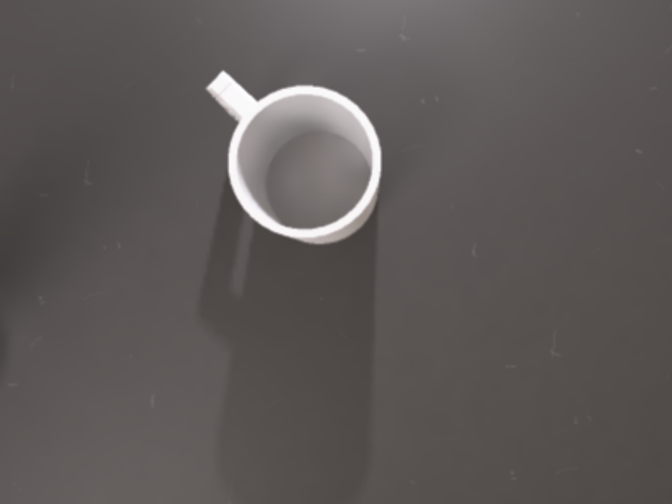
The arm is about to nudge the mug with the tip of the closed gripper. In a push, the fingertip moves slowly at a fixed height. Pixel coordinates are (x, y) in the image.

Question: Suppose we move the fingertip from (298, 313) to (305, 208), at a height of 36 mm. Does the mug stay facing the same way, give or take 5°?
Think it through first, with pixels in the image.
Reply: In the image, it goes mostly up.
The center of mass is at (305, 168).
The push's line passes through the center of mass.
Pushing up, through the center of mass, slides it with almost no turn.
Answer: Yes.
